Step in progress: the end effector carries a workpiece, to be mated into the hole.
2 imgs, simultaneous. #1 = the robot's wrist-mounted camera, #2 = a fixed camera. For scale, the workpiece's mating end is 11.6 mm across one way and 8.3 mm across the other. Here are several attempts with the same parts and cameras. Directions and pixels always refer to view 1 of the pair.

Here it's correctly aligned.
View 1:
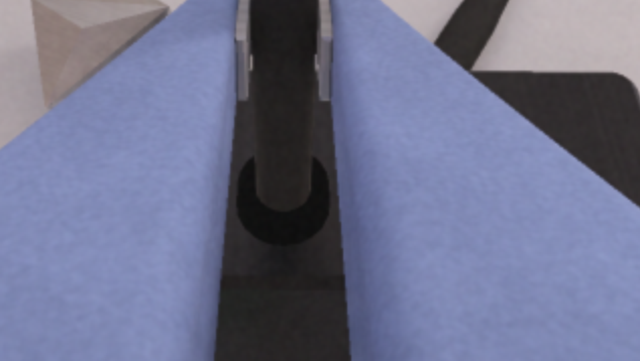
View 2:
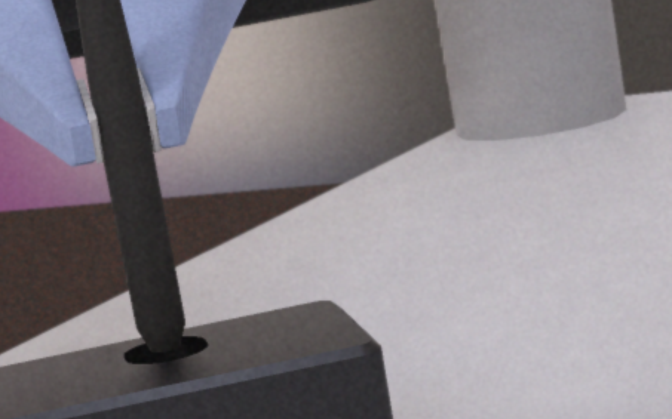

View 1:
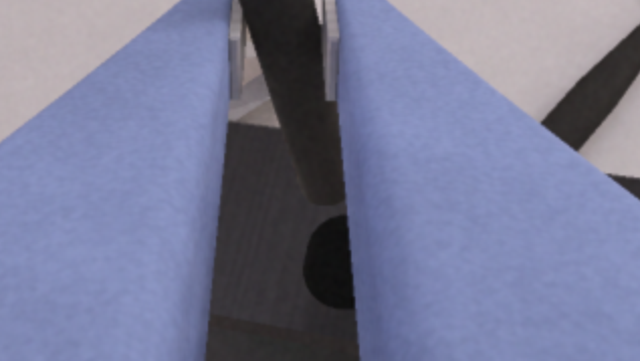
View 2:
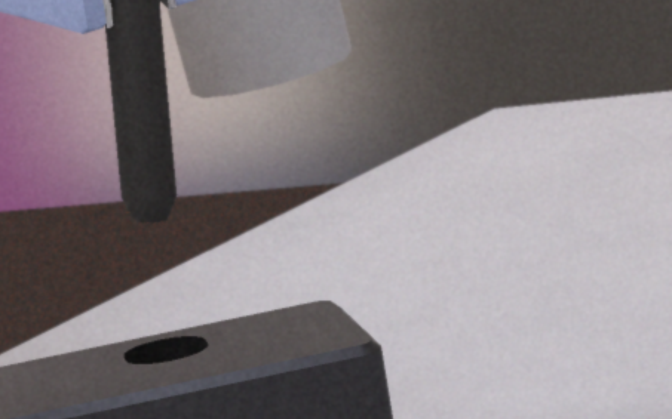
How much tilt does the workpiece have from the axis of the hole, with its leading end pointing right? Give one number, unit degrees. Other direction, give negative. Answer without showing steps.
+6
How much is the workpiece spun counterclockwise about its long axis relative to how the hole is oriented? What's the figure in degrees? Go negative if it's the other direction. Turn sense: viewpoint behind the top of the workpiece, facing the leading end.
+13
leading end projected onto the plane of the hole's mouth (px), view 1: x=336, y=258
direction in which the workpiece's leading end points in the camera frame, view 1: [0.19, 0.71, 0.68]
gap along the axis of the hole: 23 mm

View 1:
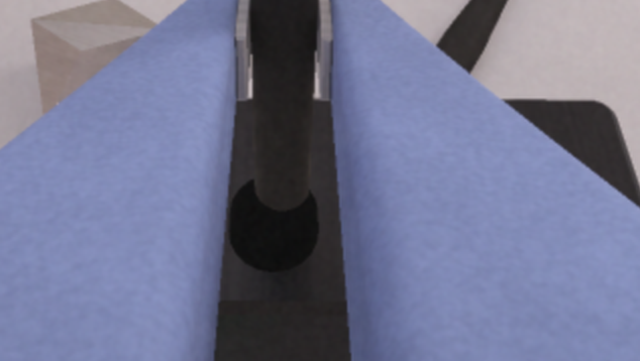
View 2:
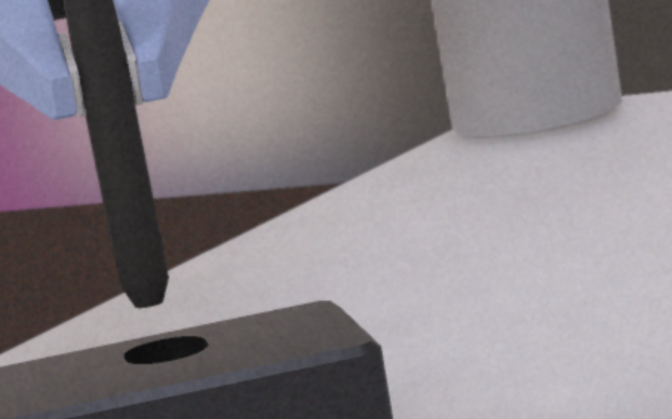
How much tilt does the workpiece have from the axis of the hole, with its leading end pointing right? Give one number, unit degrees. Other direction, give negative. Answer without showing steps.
0
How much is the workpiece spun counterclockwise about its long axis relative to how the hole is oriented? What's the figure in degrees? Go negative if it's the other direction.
0
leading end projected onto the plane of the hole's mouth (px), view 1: x=282, y=220
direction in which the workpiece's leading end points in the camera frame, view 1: [-0.01, 0.73, 0.68]
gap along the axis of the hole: 9 mm

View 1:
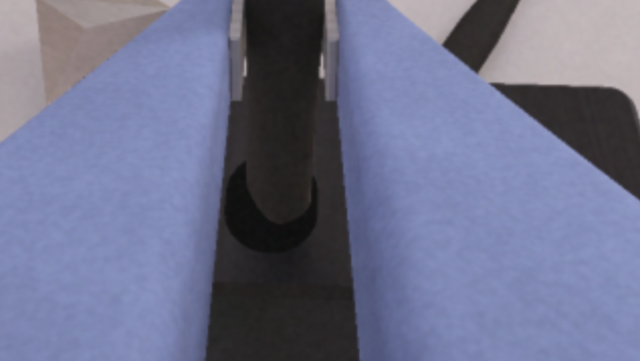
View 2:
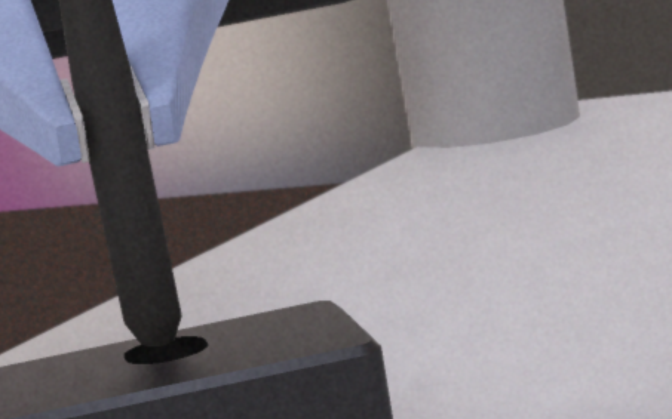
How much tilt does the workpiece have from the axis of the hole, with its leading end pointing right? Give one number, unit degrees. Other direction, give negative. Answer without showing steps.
-1
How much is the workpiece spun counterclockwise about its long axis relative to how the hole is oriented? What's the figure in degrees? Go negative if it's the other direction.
+28
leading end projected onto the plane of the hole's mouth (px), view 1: x=277, y=209
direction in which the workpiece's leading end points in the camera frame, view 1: [-0.02, 0.78, 0.63]
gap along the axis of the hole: 2 mm

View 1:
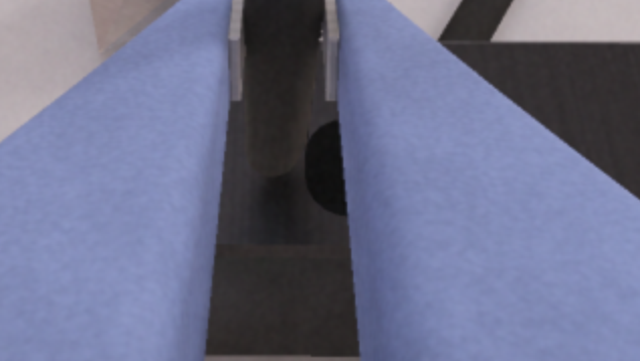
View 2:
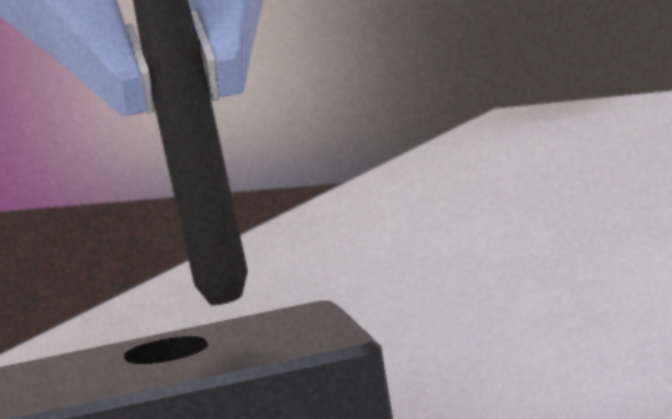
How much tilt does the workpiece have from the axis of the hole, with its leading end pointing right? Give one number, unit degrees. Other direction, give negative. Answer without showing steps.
-2
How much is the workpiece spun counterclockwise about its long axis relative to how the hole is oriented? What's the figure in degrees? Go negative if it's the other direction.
-29
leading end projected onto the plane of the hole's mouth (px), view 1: x=276, y=170
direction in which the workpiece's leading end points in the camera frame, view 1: [-0.03, 0.59, 0.81]
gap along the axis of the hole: 6 mm
